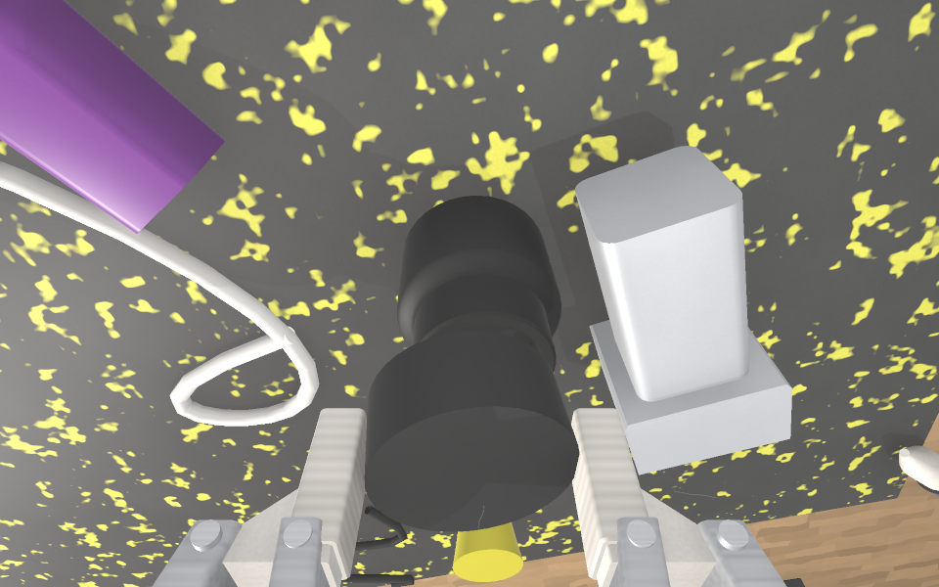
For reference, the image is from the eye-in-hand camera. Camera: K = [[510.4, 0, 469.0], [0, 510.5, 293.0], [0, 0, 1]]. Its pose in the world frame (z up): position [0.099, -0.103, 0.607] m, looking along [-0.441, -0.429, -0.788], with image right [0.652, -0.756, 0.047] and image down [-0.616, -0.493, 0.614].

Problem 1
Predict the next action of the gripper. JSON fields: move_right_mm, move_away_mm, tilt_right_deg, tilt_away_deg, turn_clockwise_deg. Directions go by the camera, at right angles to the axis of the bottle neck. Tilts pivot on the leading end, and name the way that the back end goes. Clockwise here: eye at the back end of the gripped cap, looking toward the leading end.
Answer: {"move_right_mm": 5.6, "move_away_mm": 3.2, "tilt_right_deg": -4, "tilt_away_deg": -1, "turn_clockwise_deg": 0}
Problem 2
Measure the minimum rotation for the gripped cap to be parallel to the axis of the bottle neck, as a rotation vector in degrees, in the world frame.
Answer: [-4, -3, 0]
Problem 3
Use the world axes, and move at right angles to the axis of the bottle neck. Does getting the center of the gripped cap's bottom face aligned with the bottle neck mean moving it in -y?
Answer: yes
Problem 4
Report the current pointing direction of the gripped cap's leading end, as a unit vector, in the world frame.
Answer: [-0.04, 0.06, -1.00]
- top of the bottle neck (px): (484, 368)
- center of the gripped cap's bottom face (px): (463, 399)
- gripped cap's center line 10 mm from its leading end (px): (468, 436)
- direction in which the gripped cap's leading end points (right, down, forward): [-0.12, -0.62, 0.78]
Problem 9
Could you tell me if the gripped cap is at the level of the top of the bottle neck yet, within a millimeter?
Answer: no
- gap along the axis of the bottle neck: 12.3 mm
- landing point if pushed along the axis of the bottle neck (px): (461, 361)
